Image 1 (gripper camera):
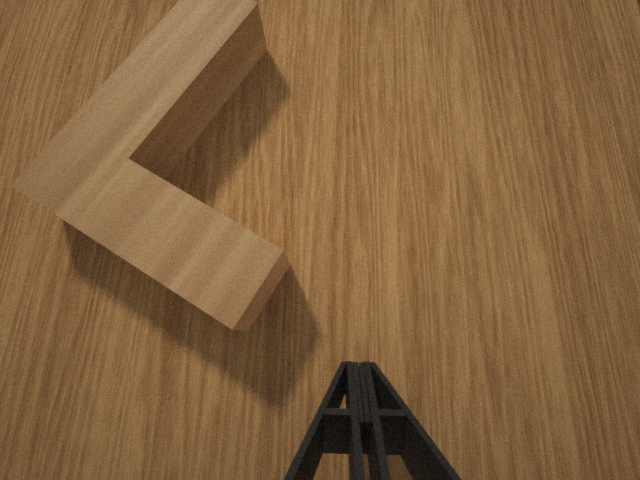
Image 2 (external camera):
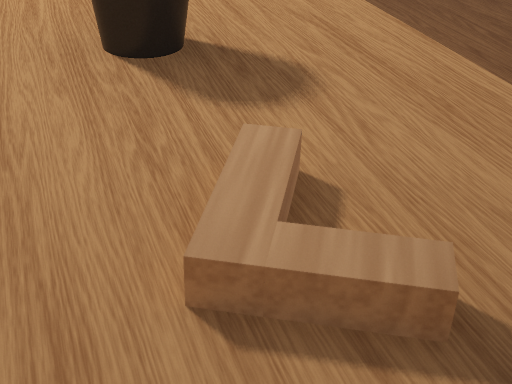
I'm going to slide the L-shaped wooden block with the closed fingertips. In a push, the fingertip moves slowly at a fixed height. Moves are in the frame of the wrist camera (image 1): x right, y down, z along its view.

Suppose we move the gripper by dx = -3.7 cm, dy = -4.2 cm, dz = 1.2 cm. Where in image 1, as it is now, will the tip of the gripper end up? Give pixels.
(242, 238)

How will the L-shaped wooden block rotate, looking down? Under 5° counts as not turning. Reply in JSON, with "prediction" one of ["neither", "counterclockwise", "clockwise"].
{"prediction": "neither"}
